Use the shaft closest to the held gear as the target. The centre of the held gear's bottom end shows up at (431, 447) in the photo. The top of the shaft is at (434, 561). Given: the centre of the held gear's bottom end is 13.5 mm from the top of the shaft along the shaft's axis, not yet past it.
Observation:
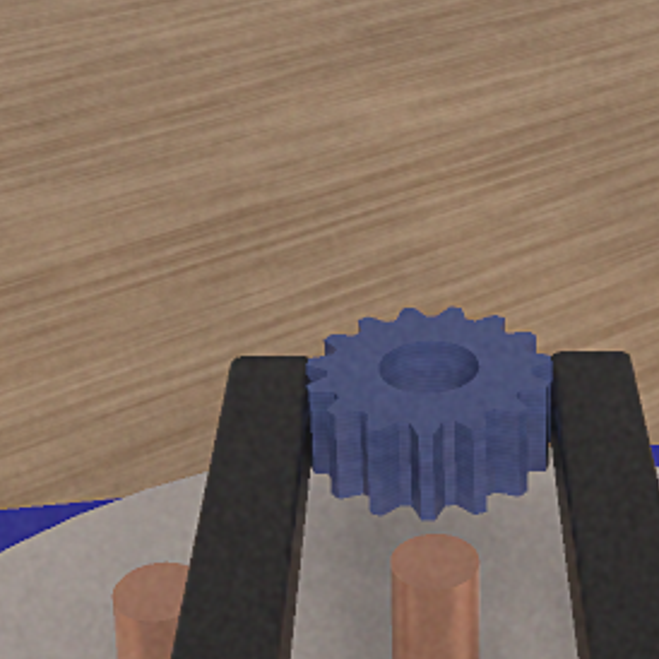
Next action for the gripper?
It's lined up and straight, so push it straight on.
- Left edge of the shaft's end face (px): (390, 562)
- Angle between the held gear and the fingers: 91 deg
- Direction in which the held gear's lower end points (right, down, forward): [0.02, 0.96, 0.29]
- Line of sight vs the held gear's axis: 57 deg
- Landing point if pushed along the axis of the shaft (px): (432, 560)
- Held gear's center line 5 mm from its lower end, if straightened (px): (430, 403)
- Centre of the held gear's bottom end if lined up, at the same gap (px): (433, 447)
